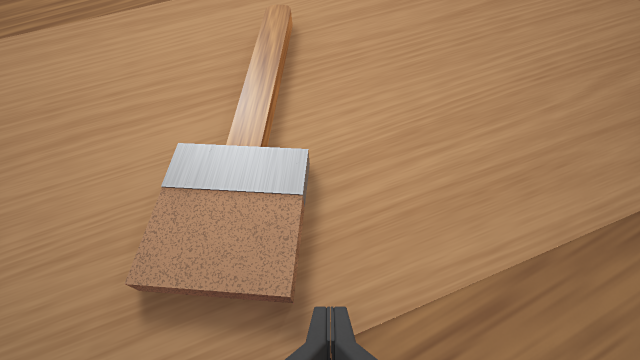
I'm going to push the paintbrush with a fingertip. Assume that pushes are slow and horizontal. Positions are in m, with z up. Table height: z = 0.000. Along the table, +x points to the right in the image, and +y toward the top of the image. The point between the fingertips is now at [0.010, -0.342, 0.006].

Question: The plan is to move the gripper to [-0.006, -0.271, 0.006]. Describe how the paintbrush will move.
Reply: It slides along with almost no turn.

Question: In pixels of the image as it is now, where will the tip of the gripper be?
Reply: [297, 169]
